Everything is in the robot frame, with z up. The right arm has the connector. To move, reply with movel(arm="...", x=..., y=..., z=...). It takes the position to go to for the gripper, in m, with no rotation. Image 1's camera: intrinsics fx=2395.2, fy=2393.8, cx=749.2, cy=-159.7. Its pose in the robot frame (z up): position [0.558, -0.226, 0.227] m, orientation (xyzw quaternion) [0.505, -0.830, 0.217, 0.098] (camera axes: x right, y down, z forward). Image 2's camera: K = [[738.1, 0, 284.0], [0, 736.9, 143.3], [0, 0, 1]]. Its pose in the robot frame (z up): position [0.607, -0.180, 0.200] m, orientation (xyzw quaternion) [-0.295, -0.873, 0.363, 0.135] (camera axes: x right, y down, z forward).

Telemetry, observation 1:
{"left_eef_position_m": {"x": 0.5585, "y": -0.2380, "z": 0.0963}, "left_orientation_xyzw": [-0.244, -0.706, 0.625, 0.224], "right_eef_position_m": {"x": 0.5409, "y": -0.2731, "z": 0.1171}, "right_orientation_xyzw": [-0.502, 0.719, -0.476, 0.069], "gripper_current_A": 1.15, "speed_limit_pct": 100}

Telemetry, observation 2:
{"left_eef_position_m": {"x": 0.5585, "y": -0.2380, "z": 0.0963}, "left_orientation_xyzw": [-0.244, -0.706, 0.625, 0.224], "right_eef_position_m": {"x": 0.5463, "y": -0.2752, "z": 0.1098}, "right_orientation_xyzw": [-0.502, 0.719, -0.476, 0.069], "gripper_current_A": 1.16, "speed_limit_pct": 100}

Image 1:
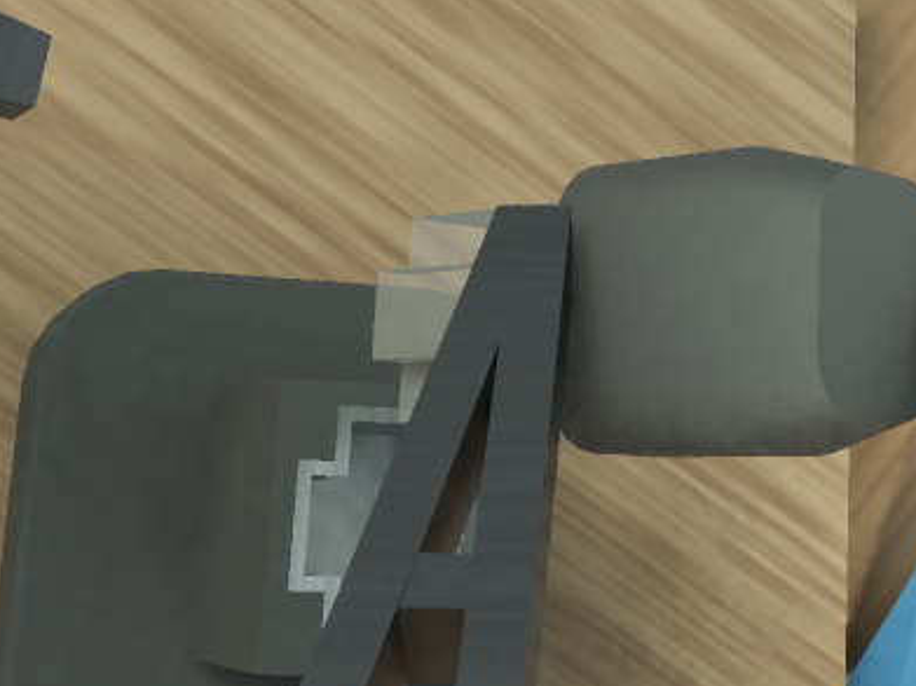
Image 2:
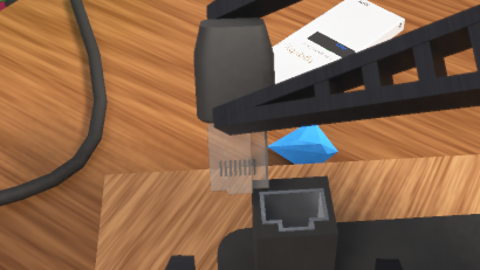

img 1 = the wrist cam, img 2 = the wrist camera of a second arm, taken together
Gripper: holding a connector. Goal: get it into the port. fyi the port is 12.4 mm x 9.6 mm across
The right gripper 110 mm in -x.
movel(arm="right", x=0.4363, y=-0.2752, z=0.1098)
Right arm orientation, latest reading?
[-0.502, 0.719, -0.476, 0.069]
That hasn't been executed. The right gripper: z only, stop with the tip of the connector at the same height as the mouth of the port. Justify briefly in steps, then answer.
Now at {"x": 0.5463, "y": -0.2752, "z": 0.1098}
Move by {"x": 0.0000, "y": 0.0000, "z": -0.0085}
x: 0.5463 + 0.0000 = 0.5463
y: -0.2752 + 0.0000 = -0.2752
z: 0.1098 - 0.0085 = 0.1013
So: movel(arm="right", x=0.5463, y=-0.2752, z=0.1013)
